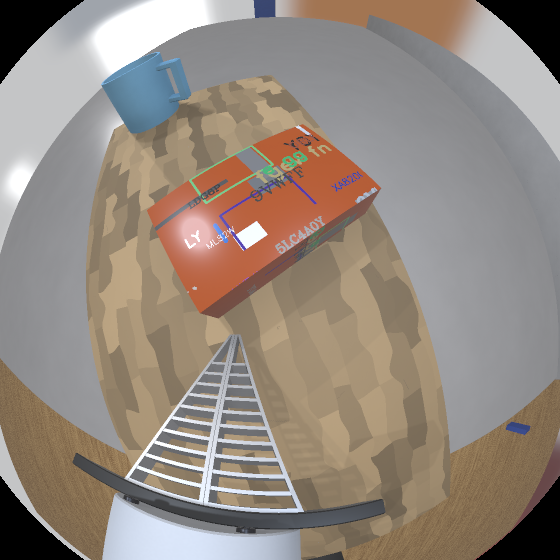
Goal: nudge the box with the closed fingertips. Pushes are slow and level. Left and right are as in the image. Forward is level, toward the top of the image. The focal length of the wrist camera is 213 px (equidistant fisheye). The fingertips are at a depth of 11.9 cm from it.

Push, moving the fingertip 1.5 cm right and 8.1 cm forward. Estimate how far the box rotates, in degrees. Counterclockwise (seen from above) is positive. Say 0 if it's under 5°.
-12
